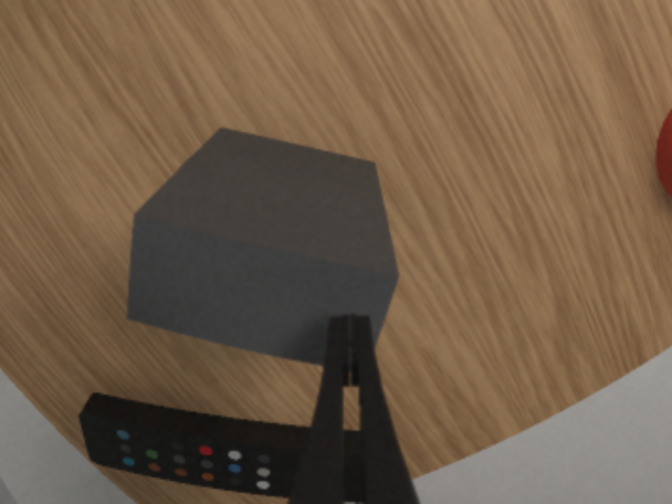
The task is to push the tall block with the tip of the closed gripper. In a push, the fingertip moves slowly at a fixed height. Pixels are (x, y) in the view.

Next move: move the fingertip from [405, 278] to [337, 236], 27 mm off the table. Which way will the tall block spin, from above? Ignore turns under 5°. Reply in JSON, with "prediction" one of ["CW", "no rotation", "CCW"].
{"prediction": "no rotation"}
